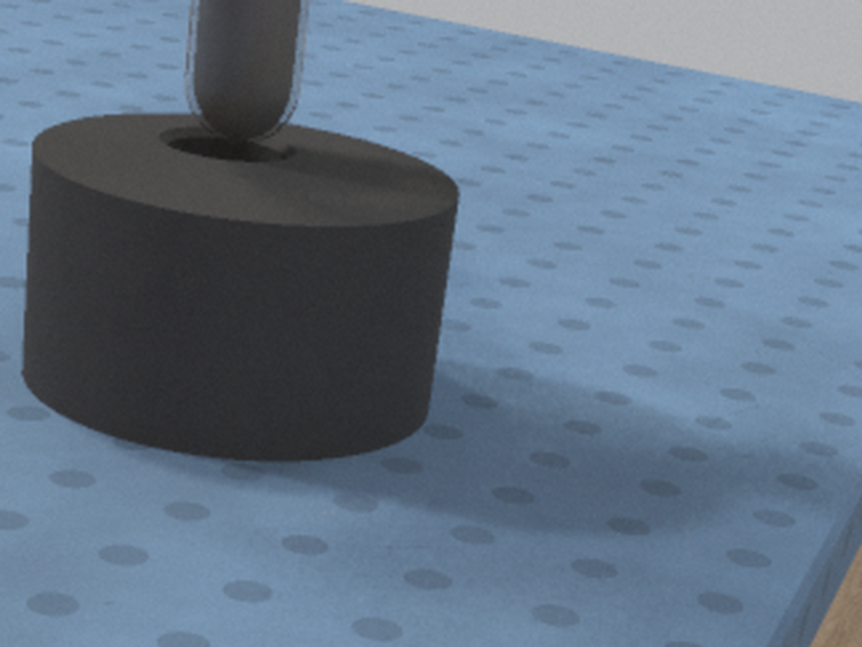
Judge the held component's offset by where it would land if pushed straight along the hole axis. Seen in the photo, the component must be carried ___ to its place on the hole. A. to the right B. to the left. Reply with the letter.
B
